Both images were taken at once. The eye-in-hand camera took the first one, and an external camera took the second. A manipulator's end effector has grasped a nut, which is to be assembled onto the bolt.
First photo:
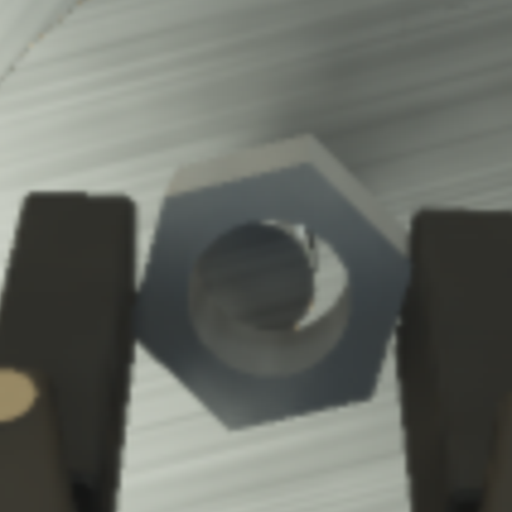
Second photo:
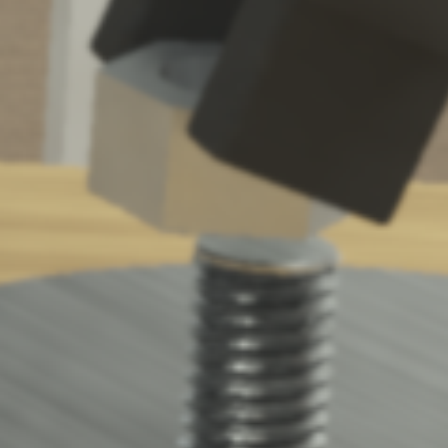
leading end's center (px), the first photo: (274, 260)
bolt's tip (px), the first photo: (249, 283)
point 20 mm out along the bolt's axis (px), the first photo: (251, 369)
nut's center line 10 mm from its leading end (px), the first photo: (269, 298)
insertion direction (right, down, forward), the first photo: [0.00, -0.19, 0.98]
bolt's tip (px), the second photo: (266, 244)
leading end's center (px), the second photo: (225, 200)
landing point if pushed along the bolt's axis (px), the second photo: (223, 238)
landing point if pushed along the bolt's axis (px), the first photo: (273, 249)

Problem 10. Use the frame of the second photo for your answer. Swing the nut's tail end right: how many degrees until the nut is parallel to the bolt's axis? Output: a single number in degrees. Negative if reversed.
-1

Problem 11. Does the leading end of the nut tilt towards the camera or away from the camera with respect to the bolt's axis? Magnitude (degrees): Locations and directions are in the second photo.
away, 3°

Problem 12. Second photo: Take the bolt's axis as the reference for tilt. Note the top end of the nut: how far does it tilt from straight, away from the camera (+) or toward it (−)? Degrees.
-3°

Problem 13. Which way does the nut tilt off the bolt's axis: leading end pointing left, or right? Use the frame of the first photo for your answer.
right

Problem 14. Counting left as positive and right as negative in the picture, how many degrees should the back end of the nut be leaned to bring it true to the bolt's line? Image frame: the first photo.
-3°
